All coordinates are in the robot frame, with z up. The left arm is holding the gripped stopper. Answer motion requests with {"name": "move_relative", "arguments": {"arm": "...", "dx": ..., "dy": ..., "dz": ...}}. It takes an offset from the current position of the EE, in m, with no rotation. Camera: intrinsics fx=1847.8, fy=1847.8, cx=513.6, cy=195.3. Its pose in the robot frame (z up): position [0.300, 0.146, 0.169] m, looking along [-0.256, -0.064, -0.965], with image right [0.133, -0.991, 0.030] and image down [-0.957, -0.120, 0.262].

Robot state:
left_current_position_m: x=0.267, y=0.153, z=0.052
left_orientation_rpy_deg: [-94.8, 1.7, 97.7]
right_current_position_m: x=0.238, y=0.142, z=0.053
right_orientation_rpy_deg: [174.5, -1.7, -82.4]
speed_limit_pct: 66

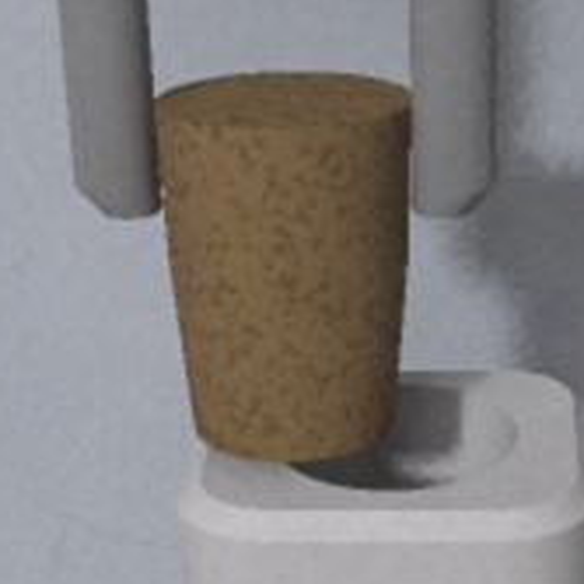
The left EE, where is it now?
x=0.267, y=0.153, z=0.052
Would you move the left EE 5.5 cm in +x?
{"name": "move_relative", "arguments": {"arm": "left", "dx": 0.055, "dy": 0.000, "dz": 0.000}}
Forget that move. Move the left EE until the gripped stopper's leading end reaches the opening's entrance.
{"name": "move_relative", "arguments": {"arm": "left", "dx": 0.000, "dy": -0.007, "dz": 0.000}}
